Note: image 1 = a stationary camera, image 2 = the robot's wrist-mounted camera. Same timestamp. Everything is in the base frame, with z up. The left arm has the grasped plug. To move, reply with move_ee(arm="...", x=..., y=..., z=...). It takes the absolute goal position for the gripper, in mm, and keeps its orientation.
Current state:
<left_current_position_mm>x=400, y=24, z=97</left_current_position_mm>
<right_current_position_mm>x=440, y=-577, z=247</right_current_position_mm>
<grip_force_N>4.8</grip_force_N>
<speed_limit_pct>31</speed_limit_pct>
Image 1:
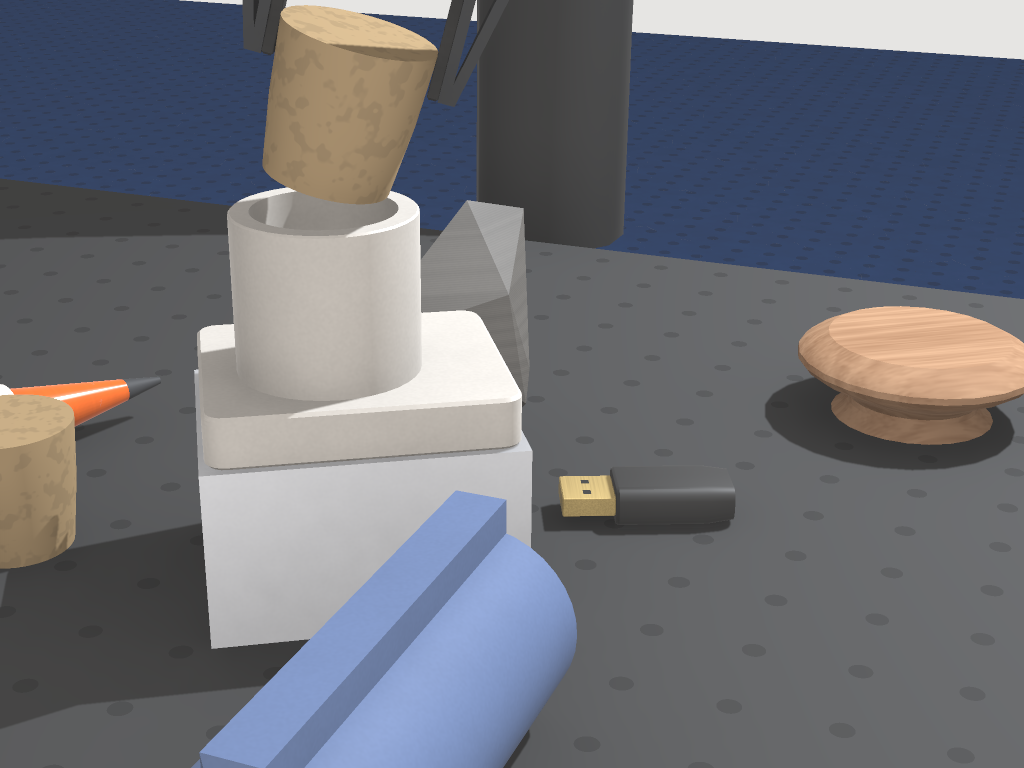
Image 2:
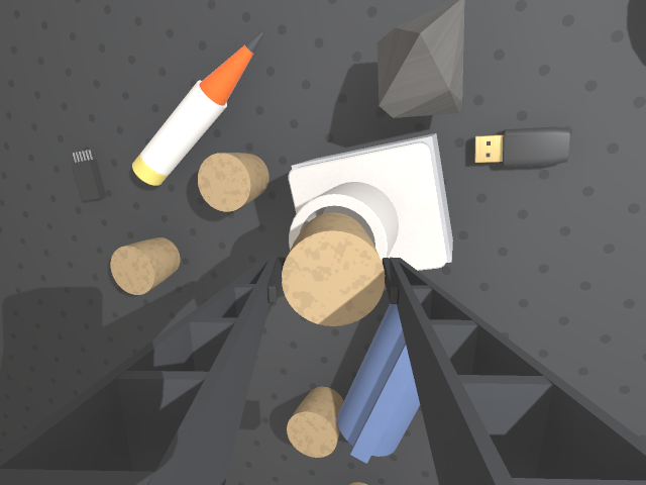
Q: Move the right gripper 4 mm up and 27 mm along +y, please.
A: move_ee(arm="right", x=440, y=-550, z=251)
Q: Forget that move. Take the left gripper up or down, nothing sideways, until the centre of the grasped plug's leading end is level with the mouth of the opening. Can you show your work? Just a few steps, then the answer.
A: Now at x=400, y=24, z=97
Move by x=0, y=0, z=-6
x: 400 + 0 = 400
y: 24 + 0 = 24
z: 97 - 6 = 91
Final answer: move_ee(arm="left", x=400, y=24, z=91)
